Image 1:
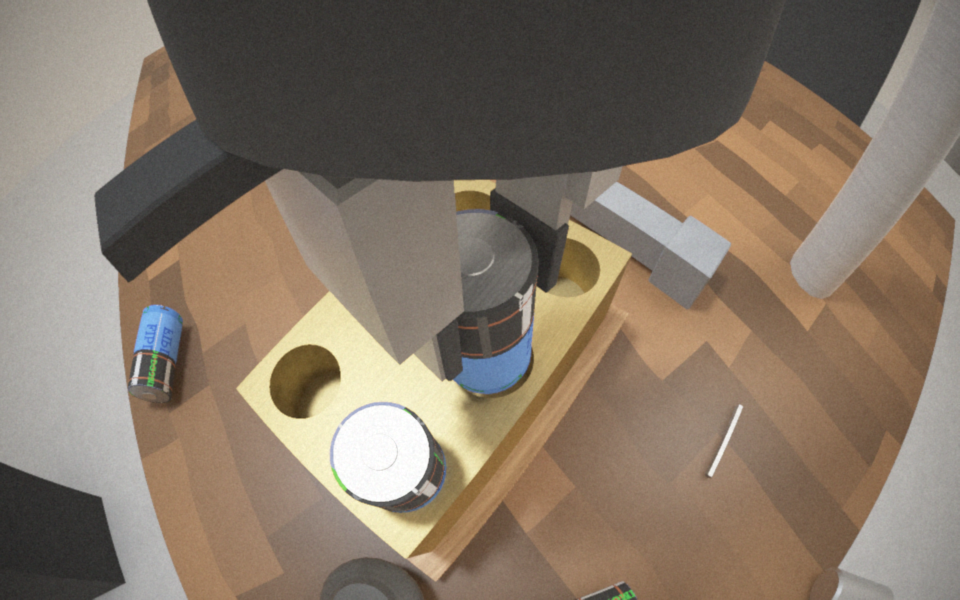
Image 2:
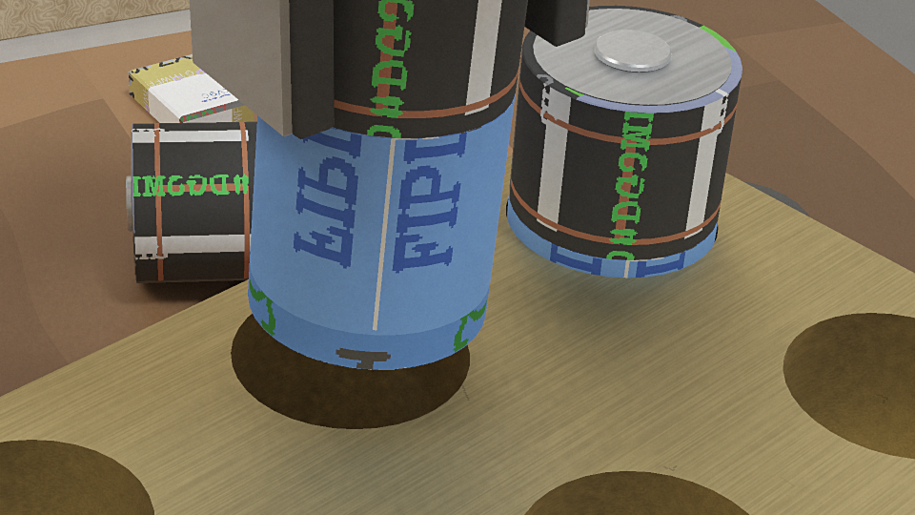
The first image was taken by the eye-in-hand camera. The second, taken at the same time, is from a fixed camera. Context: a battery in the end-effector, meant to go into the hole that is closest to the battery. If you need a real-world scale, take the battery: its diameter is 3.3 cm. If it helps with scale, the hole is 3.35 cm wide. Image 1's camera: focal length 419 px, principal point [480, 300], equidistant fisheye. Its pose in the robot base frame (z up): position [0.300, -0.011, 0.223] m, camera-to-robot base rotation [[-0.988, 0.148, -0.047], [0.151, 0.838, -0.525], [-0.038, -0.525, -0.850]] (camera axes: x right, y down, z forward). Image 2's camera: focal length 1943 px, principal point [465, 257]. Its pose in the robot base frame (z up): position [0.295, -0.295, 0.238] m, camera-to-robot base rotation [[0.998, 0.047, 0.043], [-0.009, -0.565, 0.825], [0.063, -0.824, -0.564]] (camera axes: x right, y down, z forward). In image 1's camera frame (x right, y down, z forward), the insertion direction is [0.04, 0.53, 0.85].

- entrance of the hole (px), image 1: [491, 357]
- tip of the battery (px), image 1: [486, 351]
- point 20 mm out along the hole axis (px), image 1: [490, 334]
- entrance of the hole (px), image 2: [351, 352]
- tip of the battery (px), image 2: [367, 301]
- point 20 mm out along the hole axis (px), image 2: [355, 234]
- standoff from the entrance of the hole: 8.3 mm
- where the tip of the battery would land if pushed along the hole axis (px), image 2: [365, 349]
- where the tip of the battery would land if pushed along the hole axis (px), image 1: [486, 360]
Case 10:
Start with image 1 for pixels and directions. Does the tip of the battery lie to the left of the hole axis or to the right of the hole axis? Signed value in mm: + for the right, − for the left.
-1.8
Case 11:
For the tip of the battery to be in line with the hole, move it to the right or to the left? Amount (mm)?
right, 1.8 mm
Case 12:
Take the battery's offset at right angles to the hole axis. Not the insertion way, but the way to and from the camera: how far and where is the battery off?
1.2 mm too close to the camera
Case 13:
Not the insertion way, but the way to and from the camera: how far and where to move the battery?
1.2 mm farther from the camera
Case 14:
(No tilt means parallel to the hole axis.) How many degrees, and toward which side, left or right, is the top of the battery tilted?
2 degrees, left
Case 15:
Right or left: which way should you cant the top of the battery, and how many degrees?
Right, 2 degrees
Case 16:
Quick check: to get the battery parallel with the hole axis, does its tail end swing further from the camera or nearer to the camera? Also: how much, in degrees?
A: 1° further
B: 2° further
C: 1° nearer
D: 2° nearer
B
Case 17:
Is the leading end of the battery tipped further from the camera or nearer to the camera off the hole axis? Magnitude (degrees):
further, 2°
